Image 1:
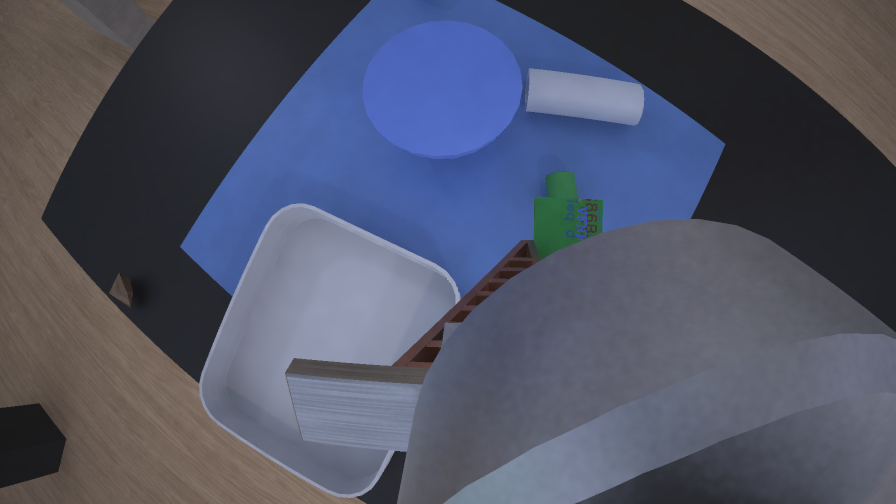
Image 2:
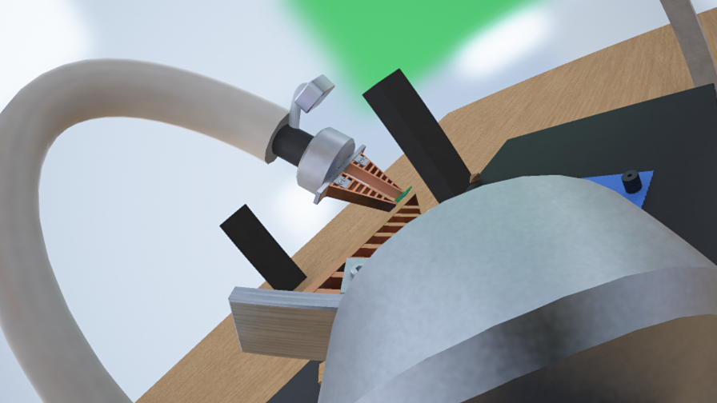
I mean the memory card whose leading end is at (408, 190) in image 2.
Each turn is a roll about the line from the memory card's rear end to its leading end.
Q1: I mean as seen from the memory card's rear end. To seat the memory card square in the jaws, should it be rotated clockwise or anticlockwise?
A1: Clockwise
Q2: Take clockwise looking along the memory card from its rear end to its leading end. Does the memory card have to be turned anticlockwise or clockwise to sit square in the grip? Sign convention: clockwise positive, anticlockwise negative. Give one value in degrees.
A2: +4
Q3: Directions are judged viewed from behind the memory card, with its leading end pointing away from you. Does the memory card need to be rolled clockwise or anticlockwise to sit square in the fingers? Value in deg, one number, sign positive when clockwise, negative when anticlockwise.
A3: +4
